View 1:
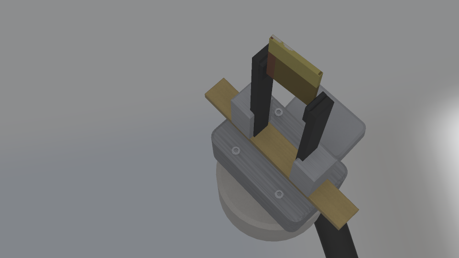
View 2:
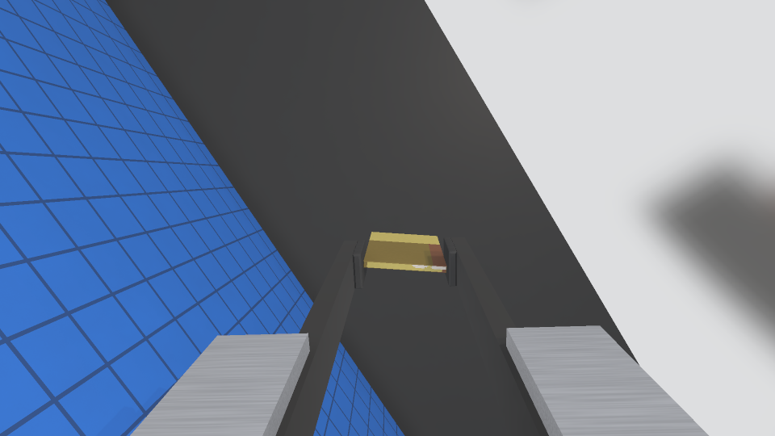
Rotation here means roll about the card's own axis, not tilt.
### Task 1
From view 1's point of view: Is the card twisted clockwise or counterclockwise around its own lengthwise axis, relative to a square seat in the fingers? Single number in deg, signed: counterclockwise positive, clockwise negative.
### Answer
6
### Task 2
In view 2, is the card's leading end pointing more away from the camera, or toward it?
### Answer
away
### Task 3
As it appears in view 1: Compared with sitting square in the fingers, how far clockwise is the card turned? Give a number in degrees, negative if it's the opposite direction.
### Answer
-6
